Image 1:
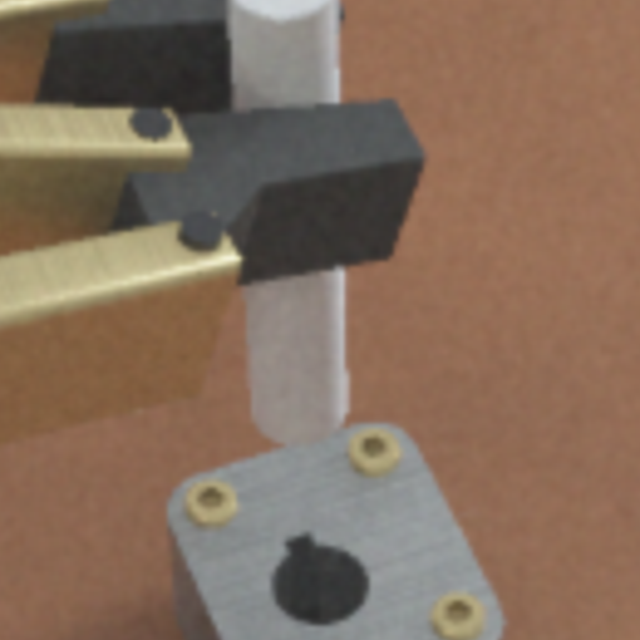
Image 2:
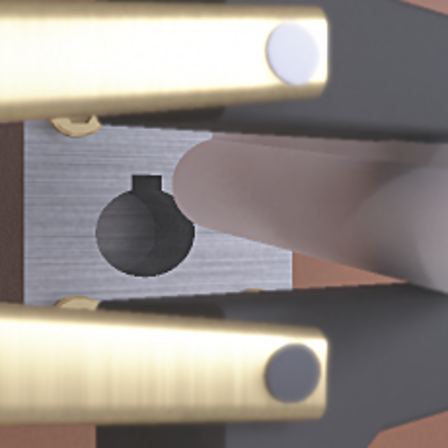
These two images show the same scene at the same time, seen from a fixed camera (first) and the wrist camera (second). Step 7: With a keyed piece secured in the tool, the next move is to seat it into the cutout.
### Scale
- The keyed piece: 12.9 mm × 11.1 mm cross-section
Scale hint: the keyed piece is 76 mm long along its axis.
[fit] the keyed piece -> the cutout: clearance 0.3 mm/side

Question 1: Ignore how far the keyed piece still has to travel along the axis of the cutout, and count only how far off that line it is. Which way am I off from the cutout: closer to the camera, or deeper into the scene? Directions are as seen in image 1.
Deeper into the scene.

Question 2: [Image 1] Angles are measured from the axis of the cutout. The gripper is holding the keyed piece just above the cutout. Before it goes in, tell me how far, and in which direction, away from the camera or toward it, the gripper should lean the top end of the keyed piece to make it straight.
5 degrees, away from the camera

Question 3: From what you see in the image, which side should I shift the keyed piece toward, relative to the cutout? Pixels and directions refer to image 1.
The right
